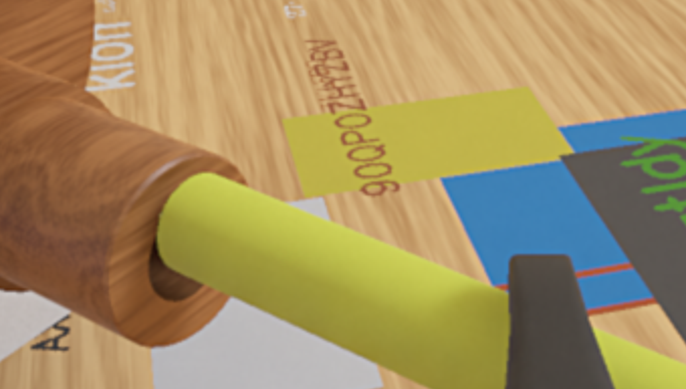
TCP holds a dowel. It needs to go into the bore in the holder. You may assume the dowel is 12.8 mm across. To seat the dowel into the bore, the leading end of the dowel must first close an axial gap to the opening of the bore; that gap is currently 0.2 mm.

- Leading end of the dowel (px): [187, 219]
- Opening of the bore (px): [187, 253]
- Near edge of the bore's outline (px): [154, 240]
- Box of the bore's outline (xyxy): [148, 204, 223, 301]
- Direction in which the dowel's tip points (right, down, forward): [-0.84, -0.35, 0.42]
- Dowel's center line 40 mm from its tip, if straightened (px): [461, 333]
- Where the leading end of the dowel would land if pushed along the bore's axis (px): [186, 218]

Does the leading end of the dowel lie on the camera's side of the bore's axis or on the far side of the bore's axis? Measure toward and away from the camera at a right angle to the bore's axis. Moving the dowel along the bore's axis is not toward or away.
Camera's side

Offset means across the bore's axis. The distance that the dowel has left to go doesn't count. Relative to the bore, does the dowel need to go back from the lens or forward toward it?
Back from the lens, 3 mm.

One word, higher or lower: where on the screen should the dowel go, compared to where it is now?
lower

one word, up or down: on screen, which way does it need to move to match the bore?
down
